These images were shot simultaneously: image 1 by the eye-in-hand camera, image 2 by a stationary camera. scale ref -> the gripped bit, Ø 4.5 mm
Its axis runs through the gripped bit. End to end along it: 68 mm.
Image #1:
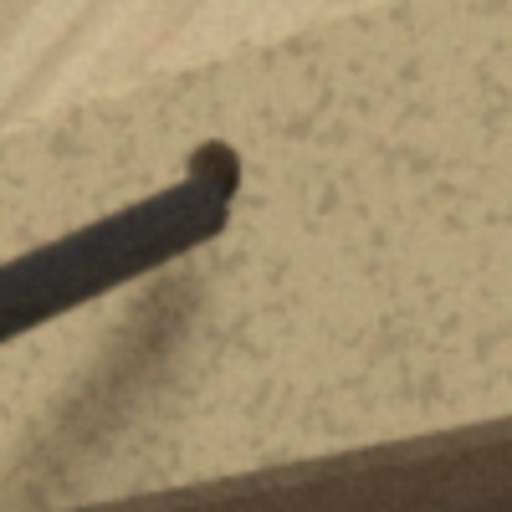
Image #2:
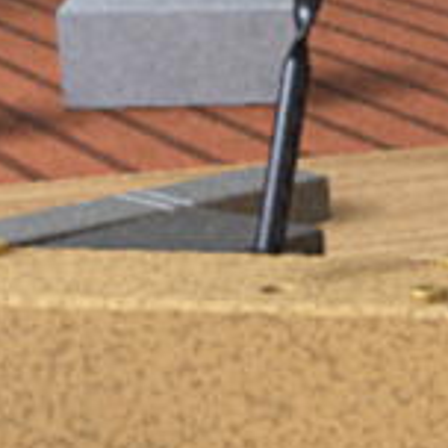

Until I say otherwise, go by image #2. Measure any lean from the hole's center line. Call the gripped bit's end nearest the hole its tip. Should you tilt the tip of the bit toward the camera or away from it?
away
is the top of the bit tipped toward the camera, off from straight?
no
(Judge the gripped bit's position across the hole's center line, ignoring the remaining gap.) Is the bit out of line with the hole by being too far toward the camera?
No
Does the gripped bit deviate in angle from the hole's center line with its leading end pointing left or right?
Left
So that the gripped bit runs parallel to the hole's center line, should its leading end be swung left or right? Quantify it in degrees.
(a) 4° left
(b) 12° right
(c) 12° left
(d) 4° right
b
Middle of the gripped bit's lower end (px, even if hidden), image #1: (204,206)
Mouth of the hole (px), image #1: (209,176)
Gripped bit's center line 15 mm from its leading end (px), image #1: (72,269)
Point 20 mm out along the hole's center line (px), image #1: (35,138)
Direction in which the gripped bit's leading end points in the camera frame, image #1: [0.67, -0.32, 0.67]
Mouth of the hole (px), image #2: (277,288)
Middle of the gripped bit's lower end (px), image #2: (268,254)
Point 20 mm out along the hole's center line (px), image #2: (268,160)
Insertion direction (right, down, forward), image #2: [-0.01, 0.95, 0.33]
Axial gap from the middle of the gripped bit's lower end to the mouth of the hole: 4.5 mm
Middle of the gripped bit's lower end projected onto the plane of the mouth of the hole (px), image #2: (270,283)
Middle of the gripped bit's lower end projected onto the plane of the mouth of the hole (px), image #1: (241,214)
